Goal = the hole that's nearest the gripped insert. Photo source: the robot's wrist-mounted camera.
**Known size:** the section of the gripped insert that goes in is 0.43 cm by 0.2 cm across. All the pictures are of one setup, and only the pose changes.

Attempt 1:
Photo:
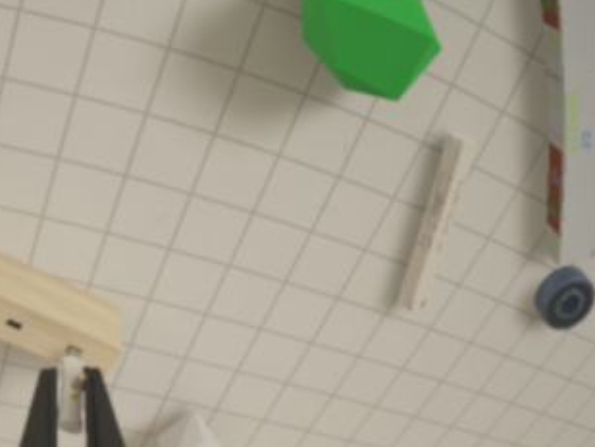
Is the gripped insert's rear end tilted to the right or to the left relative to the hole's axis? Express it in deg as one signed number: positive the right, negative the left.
0
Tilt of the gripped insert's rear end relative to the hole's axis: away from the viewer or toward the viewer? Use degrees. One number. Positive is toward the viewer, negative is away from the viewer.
0
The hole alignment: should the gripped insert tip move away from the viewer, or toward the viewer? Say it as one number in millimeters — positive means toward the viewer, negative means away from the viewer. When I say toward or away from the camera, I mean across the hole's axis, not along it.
-0.1
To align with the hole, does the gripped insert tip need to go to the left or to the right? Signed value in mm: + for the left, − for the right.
0.0
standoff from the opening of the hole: 0.6 mm

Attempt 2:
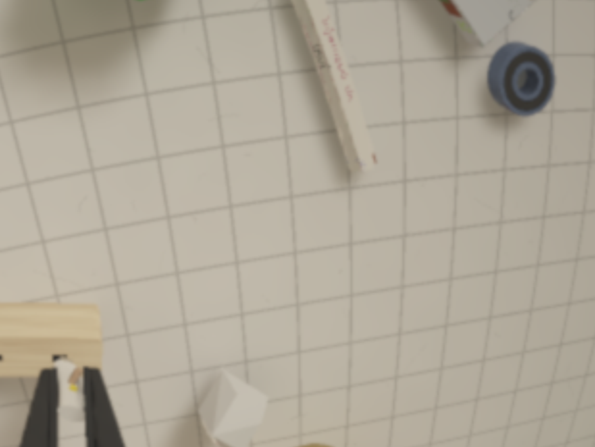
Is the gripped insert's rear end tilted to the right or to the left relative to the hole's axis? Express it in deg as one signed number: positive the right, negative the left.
+3
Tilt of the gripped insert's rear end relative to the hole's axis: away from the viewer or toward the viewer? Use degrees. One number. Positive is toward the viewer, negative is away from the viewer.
+7
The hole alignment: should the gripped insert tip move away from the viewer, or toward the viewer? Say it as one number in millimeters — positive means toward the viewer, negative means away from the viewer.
-1.7
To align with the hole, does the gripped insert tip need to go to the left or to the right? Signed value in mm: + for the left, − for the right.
+1.8
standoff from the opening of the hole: 3.6 mm

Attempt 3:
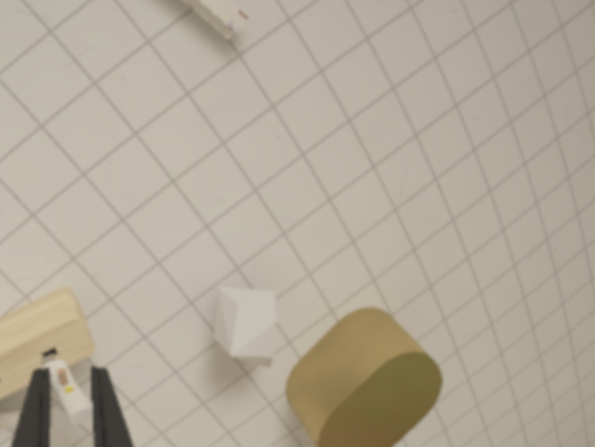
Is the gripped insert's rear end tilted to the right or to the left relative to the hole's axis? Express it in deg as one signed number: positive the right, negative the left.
+12
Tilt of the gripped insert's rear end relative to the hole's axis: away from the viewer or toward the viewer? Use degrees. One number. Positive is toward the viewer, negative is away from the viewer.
0
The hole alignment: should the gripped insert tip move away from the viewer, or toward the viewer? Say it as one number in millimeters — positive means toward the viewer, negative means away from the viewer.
+0.4
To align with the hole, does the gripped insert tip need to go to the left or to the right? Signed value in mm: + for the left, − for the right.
-1.1
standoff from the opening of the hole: 2.2 mm

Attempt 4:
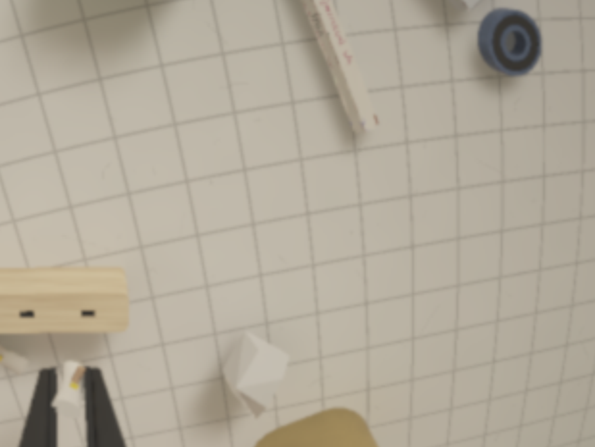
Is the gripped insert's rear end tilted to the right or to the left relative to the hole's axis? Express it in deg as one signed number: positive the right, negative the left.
-5
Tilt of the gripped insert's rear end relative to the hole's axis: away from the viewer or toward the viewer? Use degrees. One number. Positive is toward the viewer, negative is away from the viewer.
+9
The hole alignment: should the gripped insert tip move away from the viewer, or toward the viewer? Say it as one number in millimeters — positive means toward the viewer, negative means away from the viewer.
+5.9
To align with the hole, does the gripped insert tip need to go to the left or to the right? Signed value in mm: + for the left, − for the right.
-3.5
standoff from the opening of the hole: 22.2 mm

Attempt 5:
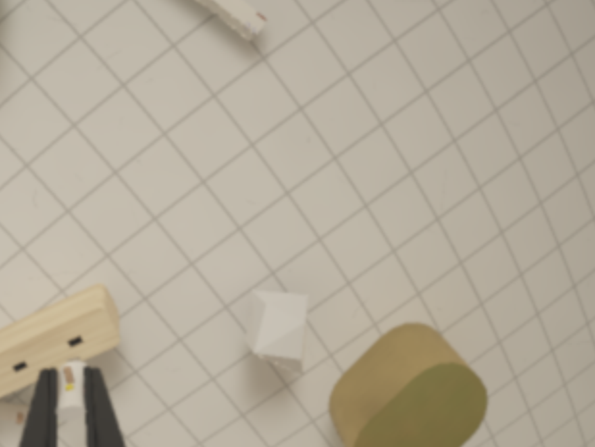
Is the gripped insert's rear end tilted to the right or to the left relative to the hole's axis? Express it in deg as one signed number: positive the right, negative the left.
0
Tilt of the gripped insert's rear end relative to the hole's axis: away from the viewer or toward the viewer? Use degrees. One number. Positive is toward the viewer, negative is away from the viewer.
+1
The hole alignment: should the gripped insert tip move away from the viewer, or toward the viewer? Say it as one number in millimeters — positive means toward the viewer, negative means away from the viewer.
+1.6
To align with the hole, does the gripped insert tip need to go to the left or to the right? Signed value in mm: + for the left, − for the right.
+0.1
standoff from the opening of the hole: 10.2 mm

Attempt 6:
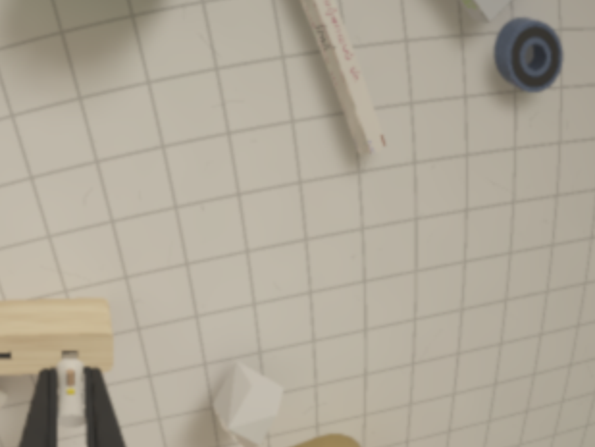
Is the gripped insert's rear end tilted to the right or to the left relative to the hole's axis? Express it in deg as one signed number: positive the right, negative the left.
0
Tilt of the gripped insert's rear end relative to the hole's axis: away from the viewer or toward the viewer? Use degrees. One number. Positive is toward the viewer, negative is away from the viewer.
0
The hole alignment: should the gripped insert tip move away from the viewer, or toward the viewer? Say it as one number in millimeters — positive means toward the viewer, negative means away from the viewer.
0.0
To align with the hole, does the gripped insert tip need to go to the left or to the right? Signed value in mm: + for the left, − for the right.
0.0
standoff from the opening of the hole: 0.8 mm
